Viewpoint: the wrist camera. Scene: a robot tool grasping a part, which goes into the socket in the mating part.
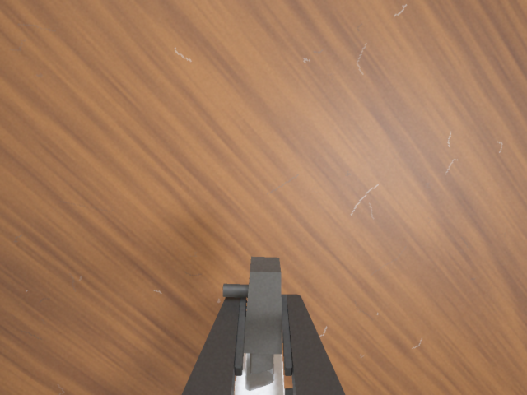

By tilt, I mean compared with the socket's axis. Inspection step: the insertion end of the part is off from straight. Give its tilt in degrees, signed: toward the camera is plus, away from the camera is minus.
11°
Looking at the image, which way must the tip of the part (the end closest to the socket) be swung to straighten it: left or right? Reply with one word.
right
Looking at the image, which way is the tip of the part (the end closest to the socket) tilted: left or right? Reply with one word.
left
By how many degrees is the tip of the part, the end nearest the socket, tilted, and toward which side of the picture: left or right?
2° to the left
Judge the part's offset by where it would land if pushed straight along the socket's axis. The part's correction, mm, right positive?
-1 mm
